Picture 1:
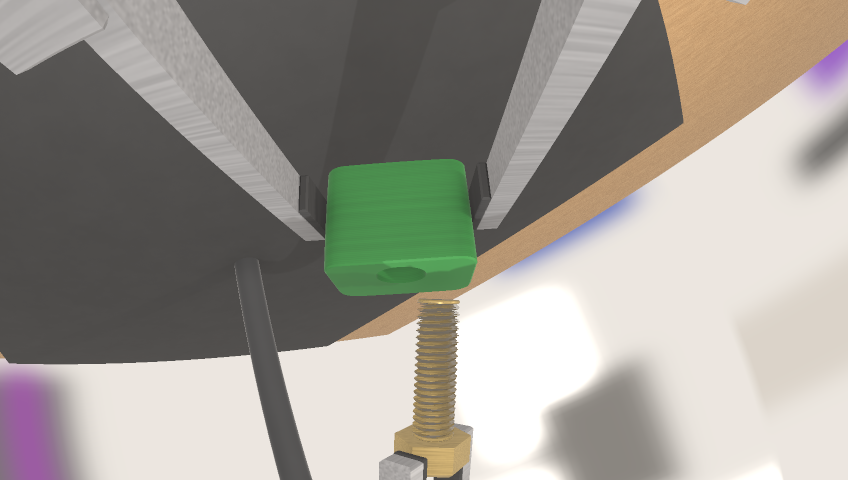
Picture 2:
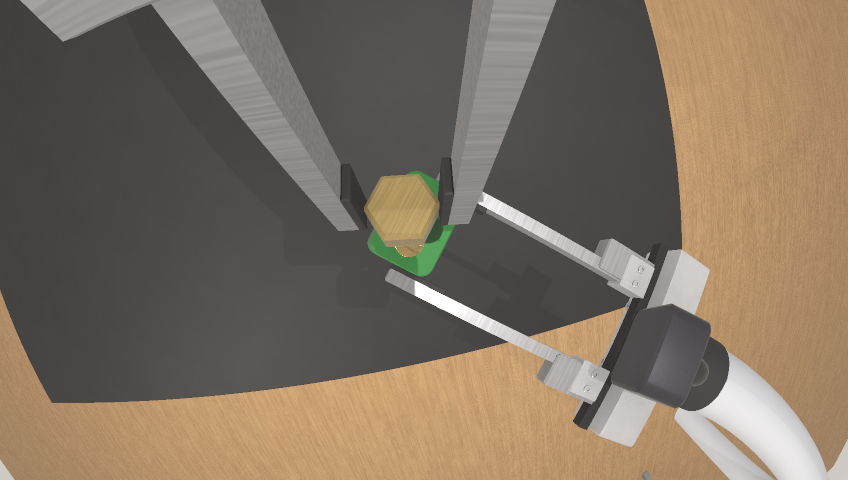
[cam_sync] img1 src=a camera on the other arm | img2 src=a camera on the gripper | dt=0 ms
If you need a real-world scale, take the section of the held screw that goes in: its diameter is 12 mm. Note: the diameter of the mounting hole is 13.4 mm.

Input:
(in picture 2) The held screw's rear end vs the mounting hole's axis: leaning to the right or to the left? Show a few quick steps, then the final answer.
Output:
Tip at [408, 242]
30 mm back along its center line: [404, 222]
If it were straight, that would be at [423, 244]
The difference has a component of 18.3 px to the left
At about 3.1 px/mm, that's 18.3 / 3.1 = 5.9 mm
Its rear end leans asin(5.9 / 30) = 11° that way, so its tip points to the right
Answer: Left

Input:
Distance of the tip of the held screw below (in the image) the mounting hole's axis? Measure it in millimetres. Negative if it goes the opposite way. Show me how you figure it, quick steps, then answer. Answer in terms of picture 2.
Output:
Tip at [408, 242], mounting hole at [427, 227]
Gap along the axis ≈ 6.0 mm
Pushed straight in, it lands at [406, 242]
Its miss has a component of 15.2 px toward the bottom of the picture
Scale that way ≈ 2.43 px/mm
Offset = 15.2 / 2.43 = 6.3 mm
Answer: +6.3

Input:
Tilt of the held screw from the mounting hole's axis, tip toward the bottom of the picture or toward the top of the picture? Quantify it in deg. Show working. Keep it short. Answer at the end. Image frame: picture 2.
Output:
Tip at [408, 242]
30 mm back along its center line: [404, 222]
If it were straight, that would be at [423, 244]
The difference has a component of 21.2 px toward the top of the picture
At about 3.14 px/mm, that's 21.2 / 3.14 = 6.8 mm
Its rear end leans asin(6.8 / 30) = 13° that way, so its tip points toward the bottom of the picture
Answer: Down, 13°

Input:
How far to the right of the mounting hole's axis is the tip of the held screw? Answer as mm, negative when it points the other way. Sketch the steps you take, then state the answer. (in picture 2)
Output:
Tip at [408, 242], mounting hole at [427, 227]
Gap along the axis ≈ 6.0 mm
Pushed straight in, it lands at [406, 242]
Its miss has a component of 21.0 px to the left
Scale that way ≈ 2.39 px/mm
Offset = 21.0 / 2.39 = 8.8 mm
Answer: -8.8
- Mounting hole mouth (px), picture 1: [401, 275]
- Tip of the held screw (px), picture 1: [438, 299]
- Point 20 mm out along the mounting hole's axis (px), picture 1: [405, 350]
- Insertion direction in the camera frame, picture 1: [-0.07, -0.91, 0.40]
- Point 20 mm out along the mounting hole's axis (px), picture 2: [439, 225]
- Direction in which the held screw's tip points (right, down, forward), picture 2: [0.00, 0.22, 0.98]
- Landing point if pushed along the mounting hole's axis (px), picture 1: [437, 278]

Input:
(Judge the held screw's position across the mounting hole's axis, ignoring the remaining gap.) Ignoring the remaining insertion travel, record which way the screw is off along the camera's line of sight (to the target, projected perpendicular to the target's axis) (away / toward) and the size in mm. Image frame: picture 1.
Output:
Away, 4.9 mm

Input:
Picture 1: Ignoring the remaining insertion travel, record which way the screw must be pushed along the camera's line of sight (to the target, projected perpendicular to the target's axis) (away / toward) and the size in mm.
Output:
Toward, 4.9 mm
